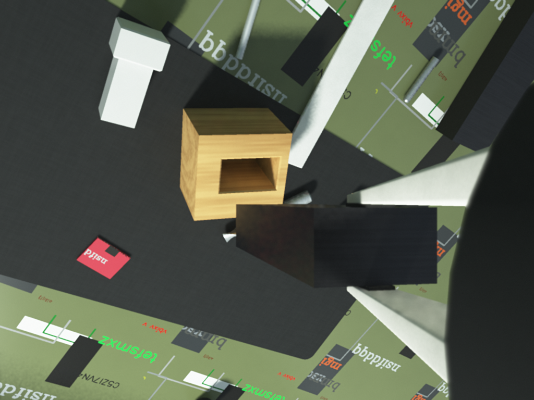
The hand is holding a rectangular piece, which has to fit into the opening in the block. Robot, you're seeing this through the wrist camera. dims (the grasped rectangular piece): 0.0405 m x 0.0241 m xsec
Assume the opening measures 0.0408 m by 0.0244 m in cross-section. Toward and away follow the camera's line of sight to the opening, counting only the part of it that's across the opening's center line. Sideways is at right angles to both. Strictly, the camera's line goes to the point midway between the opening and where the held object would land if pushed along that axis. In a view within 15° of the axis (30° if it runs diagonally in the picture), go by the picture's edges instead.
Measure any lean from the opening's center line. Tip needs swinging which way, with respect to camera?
Toward the camera.

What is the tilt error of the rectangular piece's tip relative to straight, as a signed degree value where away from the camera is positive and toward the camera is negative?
+28°

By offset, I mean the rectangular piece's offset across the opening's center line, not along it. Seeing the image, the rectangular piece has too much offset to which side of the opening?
The left

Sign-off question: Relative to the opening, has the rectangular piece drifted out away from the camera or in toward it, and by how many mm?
In toward the camera, 4.9 mm

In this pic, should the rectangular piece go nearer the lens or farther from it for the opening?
Farther
